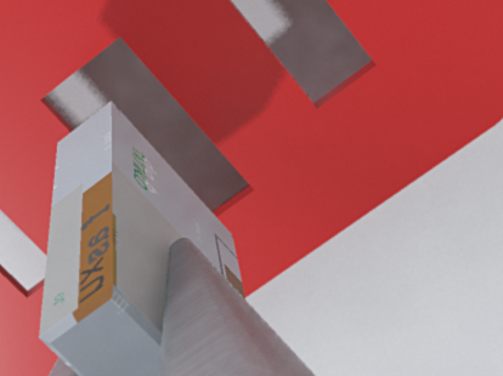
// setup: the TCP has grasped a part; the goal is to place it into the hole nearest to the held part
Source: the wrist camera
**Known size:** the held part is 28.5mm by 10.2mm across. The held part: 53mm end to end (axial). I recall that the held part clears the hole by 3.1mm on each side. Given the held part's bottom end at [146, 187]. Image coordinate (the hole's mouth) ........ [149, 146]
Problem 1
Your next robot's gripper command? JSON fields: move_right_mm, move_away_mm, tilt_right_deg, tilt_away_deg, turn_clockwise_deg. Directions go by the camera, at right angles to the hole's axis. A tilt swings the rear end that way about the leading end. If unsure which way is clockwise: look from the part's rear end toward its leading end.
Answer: {"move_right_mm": 1.0, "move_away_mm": 0.4, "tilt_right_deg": 0, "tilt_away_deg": 1, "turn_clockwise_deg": 0}
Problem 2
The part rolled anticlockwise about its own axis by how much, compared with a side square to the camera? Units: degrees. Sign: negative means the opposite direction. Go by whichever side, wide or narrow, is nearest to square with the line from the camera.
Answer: 36
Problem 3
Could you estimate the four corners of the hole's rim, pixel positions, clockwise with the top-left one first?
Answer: [40, 100], [119, 36], [254, 190], [177, 245]
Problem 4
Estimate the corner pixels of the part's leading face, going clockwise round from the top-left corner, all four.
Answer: [66, 141], [110, 106], [223, 231], [180, 262]
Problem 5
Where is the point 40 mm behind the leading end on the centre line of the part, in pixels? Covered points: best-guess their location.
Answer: [157, 334]
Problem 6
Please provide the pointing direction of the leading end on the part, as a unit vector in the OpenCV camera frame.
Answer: [-0.03, -0.44, 0.89]
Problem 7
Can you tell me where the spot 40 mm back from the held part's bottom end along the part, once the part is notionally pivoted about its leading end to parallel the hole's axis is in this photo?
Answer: [157, 337]
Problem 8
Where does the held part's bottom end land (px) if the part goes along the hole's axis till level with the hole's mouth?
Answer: [143, 144]
